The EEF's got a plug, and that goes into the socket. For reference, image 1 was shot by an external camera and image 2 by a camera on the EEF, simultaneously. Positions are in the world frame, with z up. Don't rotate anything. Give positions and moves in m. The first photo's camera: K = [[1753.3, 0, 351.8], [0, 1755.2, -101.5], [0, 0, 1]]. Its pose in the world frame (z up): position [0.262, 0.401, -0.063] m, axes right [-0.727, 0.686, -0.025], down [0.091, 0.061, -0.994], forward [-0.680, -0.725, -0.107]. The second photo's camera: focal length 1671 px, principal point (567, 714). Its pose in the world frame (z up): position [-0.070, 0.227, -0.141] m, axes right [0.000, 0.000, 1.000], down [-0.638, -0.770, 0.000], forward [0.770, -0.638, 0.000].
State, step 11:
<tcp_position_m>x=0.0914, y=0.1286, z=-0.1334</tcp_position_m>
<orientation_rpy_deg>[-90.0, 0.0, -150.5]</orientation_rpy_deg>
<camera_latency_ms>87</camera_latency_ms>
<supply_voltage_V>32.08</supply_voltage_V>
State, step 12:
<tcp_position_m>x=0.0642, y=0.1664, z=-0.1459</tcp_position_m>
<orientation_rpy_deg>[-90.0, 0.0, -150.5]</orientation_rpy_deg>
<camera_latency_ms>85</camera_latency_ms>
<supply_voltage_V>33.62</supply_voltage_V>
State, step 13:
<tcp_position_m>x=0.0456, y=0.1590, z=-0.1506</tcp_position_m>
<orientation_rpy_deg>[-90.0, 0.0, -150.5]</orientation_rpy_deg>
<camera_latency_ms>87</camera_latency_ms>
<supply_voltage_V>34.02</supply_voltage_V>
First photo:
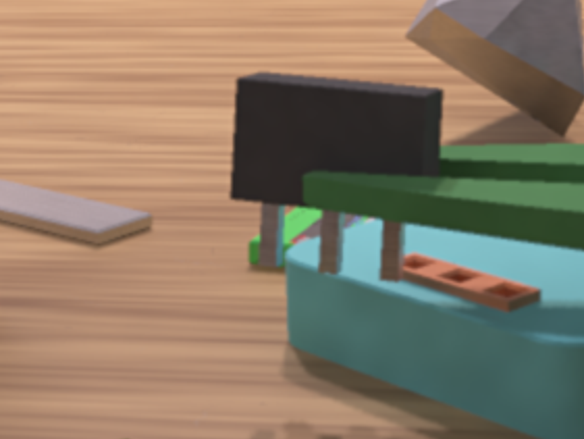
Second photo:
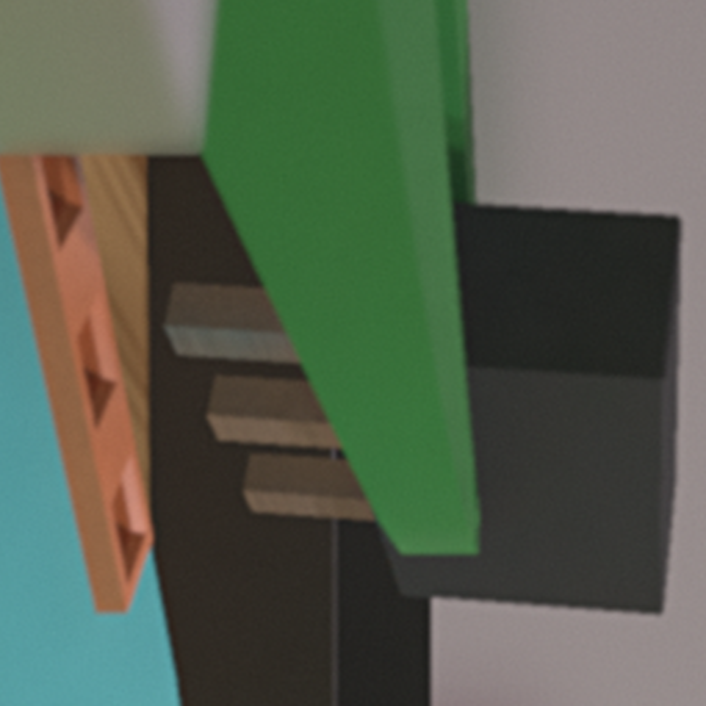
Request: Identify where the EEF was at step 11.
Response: x=0.0914, y=0.1286, z=-0.1334

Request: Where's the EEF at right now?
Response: x=0.0456, y=0.1590, z=-0.1506
